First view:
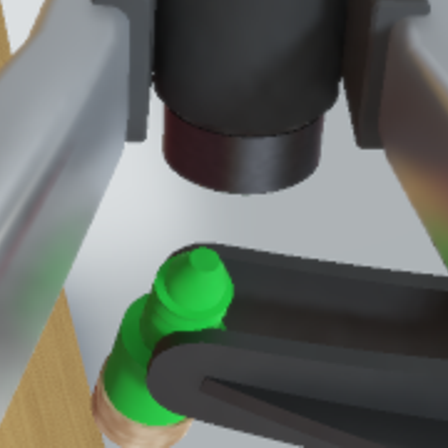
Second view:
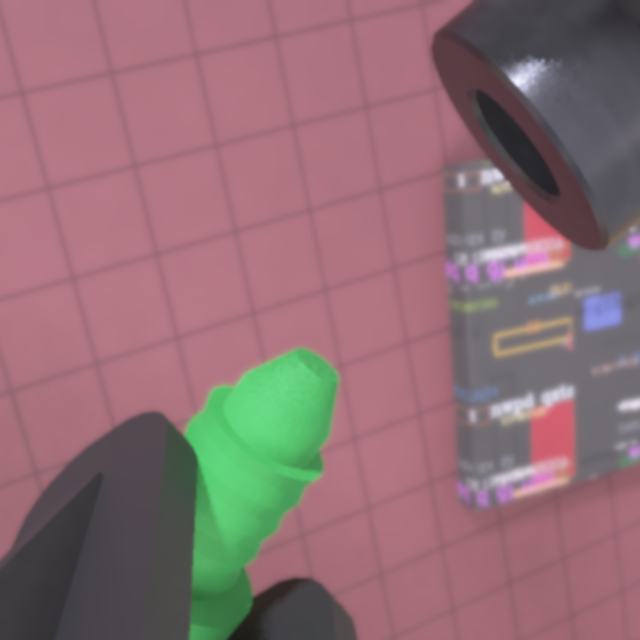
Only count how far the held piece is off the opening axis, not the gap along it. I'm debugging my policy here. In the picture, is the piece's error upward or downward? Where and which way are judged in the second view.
Downward
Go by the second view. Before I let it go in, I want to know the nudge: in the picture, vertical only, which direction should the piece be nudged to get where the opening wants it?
Up
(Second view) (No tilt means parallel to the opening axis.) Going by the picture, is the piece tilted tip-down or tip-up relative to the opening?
tip-up
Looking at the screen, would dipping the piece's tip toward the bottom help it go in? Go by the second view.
Yes
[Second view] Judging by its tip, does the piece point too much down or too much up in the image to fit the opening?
up
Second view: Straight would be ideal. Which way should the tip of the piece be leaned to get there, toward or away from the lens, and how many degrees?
Away from the lens, 17°
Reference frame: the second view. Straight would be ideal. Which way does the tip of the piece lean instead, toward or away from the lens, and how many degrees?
Toward the lens, 17°
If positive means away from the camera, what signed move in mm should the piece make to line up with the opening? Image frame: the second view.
-5.5 mm
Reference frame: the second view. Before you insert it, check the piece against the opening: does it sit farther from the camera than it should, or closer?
Farther
